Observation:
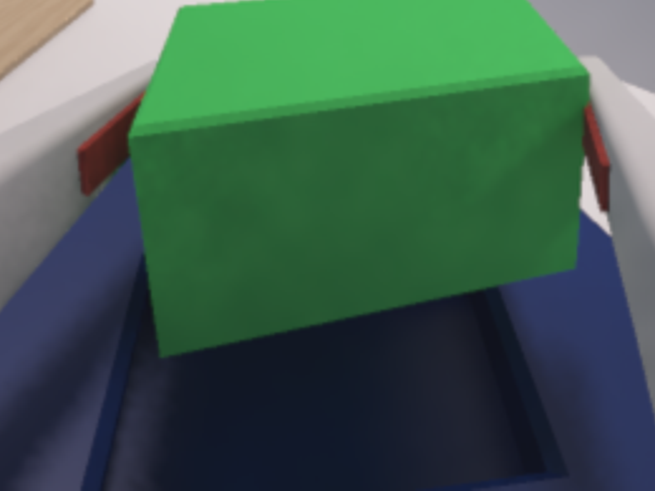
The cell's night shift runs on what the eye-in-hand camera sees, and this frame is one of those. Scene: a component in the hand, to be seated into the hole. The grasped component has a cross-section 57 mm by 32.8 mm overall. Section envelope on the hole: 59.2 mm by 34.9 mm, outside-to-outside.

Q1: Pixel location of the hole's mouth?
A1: (335, 354)

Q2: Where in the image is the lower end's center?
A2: (369, 222)

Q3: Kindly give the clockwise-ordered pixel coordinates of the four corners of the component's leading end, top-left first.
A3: (202, 182), (499, 136), (567, 269), (169, 354)

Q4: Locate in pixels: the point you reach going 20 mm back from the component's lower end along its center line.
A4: (366, 115)

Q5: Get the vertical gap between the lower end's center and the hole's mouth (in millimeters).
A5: 17.1

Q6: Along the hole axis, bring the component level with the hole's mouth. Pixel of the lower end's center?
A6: (349, 306)

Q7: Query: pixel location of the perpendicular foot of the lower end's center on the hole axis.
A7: (356, 264)

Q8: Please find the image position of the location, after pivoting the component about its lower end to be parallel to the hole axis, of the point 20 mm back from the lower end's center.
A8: (395, 115)

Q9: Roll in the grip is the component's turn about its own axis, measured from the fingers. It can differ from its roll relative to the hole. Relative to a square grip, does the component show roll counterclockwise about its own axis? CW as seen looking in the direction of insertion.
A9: Yes

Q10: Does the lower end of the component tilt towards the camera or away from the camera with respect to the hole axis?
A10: Away

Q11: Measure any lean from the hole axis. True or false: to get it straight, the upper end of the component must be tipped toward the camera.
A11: False

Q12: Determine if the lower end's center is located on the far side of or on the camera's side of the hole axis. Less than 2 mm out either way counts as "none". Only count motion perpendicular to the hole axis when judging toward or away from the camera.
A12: Far side

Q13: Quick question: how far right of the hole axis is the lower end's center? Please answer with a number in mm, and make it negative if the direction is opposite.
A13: 0.3

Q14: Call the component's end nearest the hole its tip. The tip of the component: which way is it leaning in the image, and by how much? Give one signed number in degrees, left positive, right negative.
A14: -13°
